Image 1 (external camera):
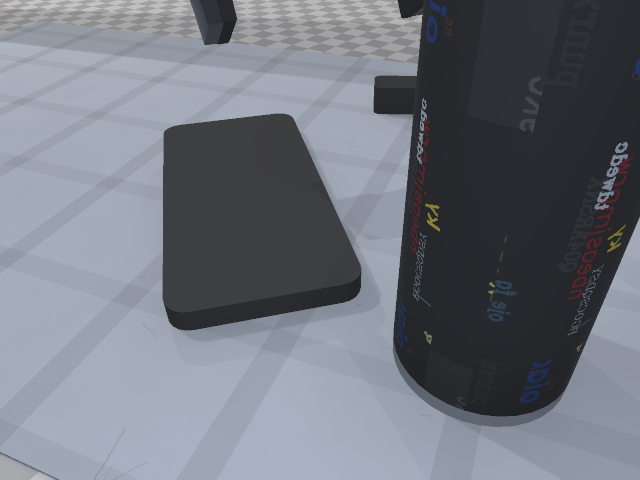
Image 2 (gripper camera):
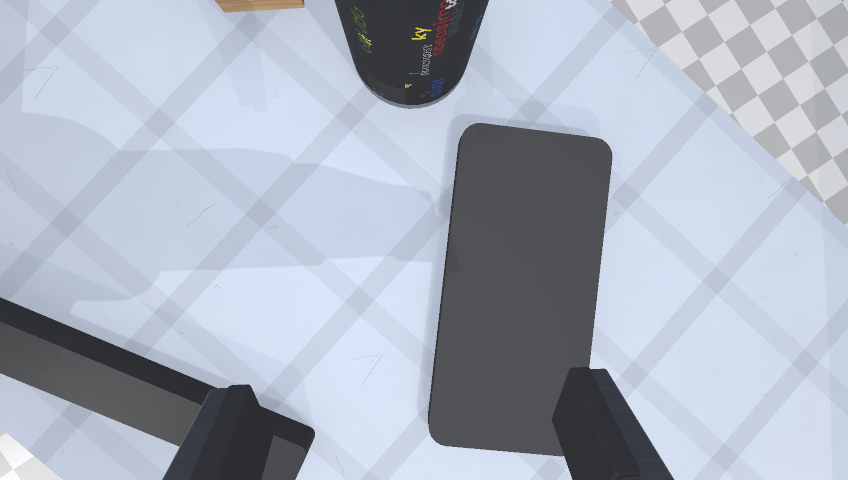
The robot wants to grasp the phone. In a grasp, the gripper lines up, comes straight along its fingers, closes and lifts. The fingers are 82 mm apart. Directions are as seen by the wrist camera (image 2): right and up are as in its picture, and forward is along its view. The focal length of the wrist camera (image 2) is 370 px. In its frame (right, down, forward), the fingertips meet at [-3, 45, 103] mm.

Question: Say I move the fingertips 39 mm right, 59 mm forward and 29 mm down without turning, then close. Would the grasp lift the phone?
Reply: Yes

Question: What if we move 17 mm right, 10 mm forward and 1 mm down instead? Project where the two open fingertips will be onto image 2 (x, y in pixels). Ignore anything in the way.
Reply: [335, 400] and [603, 386]

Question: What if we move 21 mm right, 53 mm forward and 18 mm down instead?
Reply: [368, 395] and [562, 385]

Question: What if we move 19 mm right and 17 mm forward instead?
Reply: [345, 385] and [596, 372]

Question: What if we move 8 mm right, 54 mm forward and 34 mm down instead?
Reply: [338, 434] and [532, 422]

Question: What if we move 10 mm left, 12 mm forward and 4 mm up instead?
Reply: [248, 377] and [513, 364]

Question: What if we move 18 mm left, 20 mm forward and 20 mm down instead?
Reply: [235, 444] and [484, 429]

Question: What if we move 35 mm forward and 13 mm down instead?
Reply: [304, 403] and [525, 391]
